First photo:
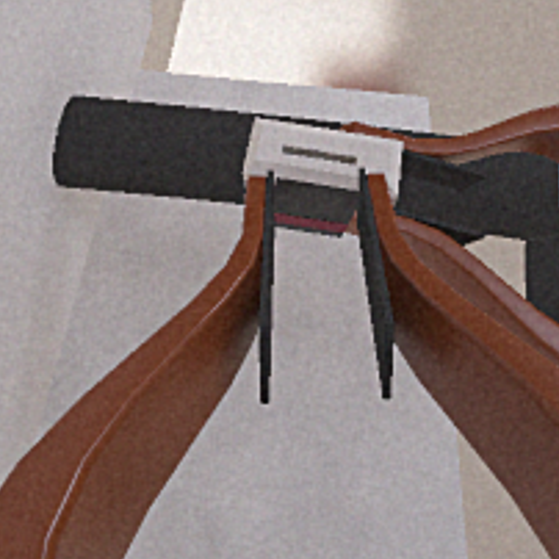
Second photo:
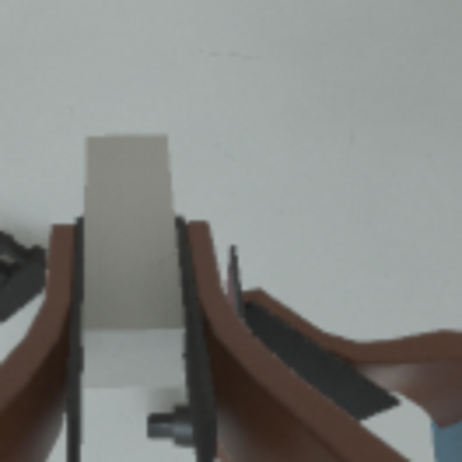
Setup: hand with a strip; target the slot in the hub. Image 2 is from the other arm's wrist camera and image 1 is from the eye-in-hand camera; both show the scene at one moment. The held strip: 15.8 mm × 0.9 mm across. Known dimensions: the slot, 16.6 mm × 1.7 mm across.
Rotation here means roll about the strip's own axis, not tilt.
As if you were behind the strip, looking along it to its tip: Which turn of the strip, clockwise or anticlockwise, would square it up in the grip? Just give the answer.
anticlockwise

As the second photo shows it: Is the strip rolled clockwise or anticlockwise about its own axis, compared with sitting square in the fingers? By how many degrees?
9° anticlockwise

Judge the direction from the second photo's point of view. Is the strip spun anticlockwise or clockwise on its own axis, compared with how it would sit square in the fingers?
anticlockwise

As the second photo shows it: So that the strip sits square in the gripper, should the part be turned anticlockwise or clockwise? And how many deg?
9° clockwise

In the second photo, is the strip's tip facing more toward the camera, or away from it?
toward
